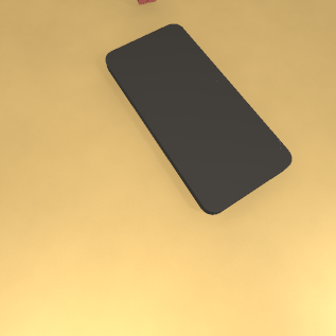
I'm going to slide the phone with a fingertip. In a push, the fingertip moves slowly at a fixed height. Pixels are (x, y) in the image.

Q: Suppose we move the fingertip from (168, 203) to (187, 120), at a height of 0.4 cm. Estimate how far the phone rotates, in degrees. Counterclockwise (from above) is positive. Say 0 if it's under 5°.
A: 13
